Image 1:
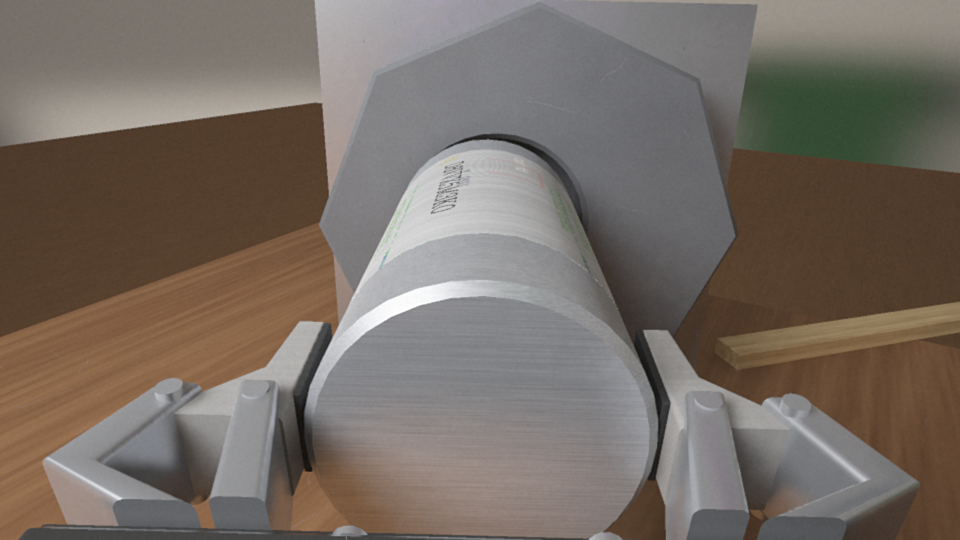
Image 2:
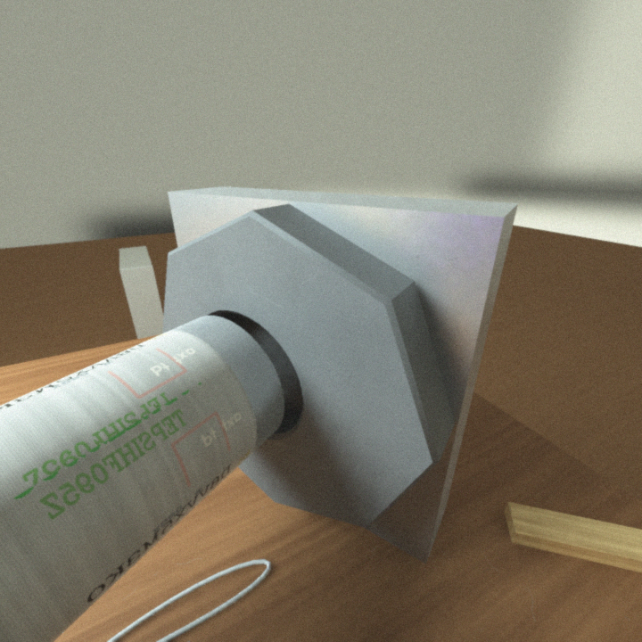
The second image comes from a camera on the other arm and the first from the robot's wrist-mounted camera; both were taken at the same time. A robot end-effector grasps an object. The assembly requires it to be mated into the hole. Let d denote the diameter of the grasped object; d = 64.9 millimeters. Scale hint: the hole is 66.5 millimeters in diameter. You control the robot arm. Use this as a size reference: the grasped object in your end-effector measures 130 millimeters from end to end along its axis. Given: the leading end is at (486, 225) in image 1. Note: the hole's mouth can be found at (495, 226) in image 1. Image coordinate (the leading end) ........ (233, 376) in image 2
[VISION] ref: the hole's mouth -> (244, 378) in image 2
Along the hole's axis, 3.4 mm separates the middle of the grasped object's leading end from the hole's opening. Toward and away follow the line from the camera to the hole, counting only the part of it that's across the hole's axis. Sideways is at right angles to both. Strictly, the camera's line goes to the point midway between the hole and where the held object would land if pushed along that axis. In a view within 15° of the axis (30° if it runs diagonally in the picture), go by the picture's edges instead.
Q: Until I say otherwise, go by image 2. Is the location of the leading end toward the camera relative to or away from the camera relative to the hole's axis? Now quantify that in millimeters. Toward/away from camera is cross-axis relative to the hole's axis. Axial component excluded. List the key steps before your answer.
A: Image 2: leading end at (233, 376), hole at (244, 378)
Image 1: leading end at (486, 225), hole at (495, 226)
Let g be the gap along the axis, d the offset away from image 2's camera, and s the offset downward in image 2
s ≈ -3.4 mm
In image 2 it looks 3.8 mm out along the axis: 0.83 g + 0.56 d + 0.01 s = 3.8
In image 1 it looks -3.5 mm across the axis (right is positive): -0.77 d + 0.63 s = -3.5
Solving: g = 3.4 mm, d = 1.8 mm
Answer: away, 1.8 mm
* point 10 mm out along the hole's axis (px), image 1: (495, 235)
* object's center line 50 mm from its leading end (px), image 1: (484, 277)
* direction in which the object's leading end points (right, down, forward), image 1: [0.01, -0.38, 0.93]
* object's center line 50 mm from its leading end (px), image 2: (135, 442)
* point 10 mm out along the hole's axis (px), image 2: (229, 388)
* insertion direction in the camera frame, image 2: [0.55, -0.37, 0.75]
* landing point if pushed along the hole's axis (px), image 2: (238, 373)
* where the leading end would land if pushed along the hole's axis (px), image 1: (486, 222)
